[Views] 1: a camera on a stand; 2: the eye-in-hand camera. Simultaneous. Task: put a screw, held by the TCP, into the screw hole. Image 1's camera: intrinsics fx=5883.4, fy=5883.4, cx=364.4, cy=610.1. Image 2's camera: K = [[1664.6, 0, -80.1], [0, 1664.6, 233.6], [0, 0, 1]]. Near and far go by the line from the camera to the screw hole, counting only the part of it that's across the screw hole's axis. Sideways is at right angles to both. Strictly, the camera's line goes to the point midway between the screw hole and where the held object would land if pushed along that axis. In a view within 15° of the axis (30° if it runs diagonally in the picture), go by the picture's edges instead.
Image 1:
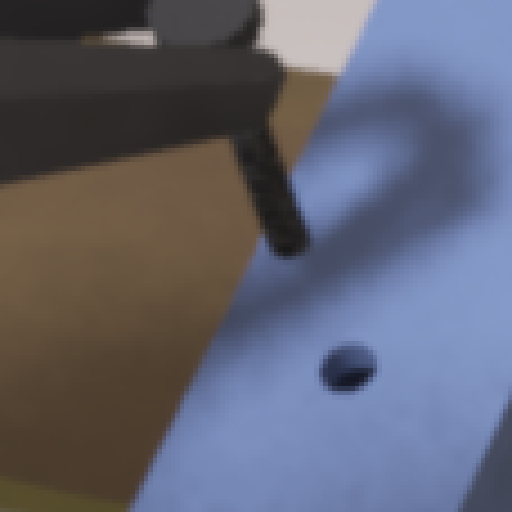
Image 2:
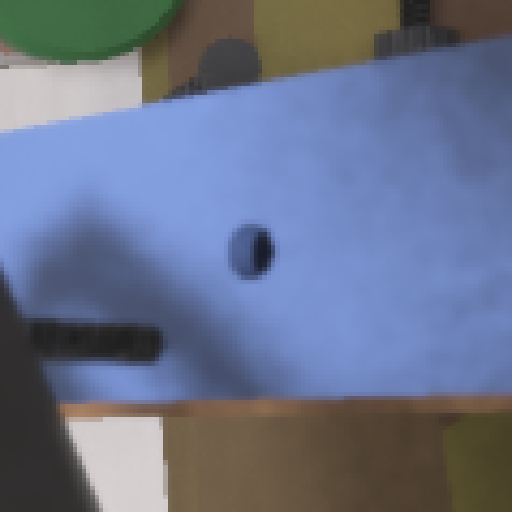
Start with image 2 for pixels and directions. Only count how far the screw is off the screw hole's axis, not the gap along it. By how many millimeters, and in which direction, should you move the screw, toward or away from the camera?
8.0 mm toward the camera
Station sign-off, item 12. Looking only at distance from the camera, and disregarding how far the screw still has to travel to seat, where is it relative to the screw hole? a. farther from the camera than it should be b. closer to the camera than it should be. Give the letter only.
a
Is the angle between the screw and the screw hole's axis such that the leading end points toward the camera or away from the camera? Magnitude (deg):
Toward, 4 degrees
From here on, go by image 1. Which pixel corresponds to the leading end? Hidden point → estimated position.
(290, 243)
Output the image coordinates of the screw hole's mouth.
(348, 368)
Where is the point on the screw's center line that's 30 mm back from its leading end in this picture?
(209, 26)
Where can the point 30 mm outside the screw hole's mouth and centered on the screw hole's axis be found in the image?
(251, 170)
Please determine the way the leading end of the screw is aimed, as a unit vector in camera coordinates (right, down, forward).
[0.22, 0.56, 0.80]
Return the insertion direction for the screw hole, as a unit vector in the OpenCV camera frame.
[0.27, 0.52, 0.81]
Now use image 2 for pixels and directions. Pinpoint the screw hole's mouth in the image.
(250, 251)
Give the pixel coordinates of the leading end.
(150, 344)
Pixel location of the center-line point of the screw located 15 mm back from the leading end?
(36, 340)
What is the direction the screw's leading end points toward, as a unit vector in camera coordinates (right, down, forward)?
[0.77, 0.07, 0.64]
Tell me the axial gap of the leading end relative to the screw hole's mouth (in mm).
4.3 mm
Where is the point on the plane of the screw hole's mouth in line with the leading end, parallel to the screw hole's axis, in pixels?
(179, 344)
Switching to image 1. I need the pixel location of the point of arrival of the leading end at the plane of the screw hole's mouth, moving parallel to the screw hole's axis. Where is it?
(304, 271)
